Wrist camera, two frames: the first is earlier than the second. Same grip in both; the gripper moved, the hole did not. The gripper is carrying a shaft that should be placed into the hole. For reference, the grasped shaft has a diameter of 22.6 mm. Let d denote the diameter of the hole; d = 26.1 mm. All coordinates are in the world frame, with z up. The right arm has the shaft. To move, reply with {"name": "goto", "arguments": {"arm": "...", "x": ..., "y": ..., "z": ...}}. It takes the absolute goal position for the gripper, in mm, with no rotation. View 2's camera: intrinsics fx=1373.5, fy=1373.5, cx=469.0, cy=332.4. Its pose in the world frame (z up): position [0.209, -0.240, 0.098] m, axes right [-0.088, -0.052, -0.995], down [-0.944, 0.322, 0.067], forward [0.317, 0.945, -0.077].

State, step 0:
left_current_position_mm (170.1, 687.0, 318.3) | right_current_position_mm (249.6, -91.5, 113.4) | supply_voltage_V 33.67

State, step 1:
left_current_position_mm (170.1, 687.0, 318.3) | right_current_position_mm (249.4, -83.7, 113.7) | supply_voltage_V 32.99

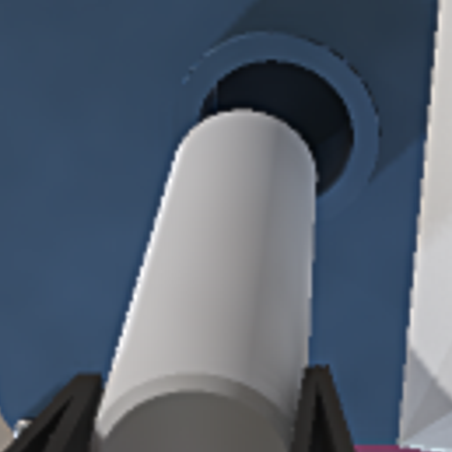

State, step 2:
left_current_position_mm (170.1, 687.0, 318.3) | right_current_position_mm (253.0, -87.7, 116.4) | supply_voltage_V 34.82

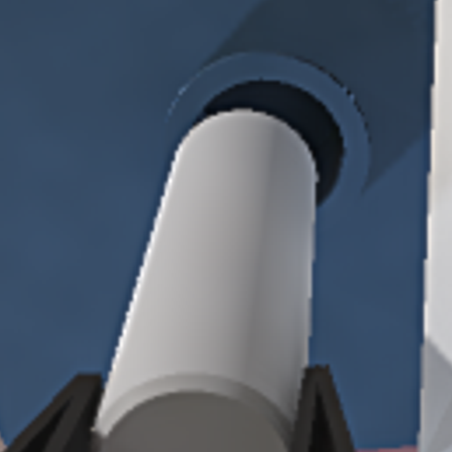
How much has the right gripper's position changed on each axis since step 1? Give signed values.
(3.6, -4.0, 2.7)
